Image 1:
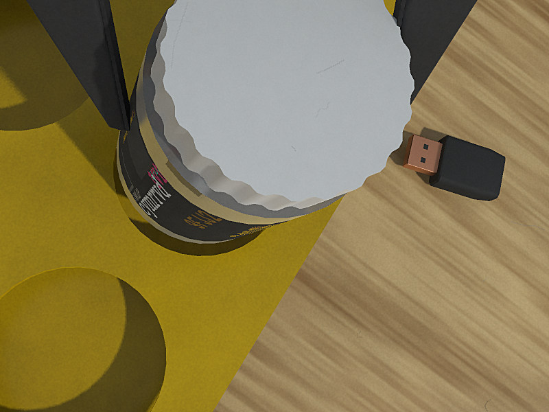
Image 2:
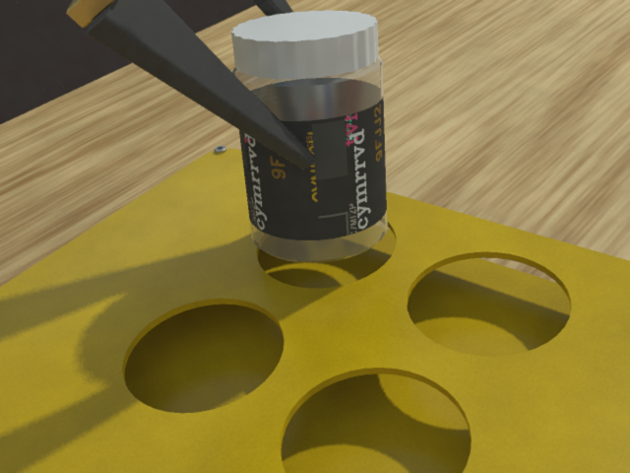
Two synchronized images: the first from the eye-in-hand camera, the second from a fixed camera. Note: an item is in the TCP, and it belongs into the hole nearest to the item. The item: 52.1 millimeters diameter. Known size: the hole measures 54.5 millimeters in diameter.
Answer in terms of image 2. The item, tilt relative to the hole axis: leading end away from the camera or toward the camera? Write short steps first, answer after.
If it were straight, the item would be seen about 56° from end-on
It's seen about 64° from end-on
Its rear end leans 64 - 56 = 8° away from the camera, so its leading end points toward the camera
So: toward

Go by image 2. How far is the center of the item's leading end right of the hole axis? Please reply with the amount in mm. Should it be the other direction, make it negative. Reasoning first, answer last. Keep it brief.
Leading end at (319, 232), hole at (326, 243)
Gap along the axis ≈ 5.3 mm
Pushed straight in, it lands at (321, 244)
Its miss has a component of 4.9 px left
Scale that way ≈ 2.58 px/mm
Offset = 4.9 / 2.58 = 1.9 mm
So: -1.9

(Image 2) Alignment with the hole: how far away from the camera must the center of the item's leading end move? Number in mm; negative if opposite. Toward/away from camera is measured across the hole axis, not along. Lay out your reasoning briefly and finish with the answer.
Image 2: leading end at (319, 232), hole at (326, 243)
Image 1: leading end at (203, 159), hole at (202, 169)
Let g be the gap along the axis, d the offset away from image 2's camera, and s the offset to the right in image 2
s ≈ -1.9 mm
In image 2 it looks 4.5 mm out along the axis: 0.82 g + 0.58 d = 4.5
In image 1 it looks -0.5 mm across the axis (right is positive): 0.92 d + 0.38 s = -0.5
Solving: g = 5.3 mm, d = 0.2 mm
So: -0.2
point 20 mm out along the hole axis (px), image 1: (207, 152)
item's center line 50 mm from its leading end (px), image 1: (250, 112)
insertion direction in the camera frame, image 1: [-0.18, 0.18, 0.97]
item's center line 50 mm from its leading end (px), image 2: (310, 106)
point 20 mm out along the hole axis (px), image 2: (320, 200)
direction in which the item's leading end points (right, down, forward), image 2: [0.07, 0.89, 0.44]
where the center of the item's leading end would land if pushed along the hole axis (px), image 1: (202, 163)

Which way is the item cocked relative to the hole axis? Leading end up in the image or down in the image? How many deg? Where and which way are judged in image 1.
up, 2°
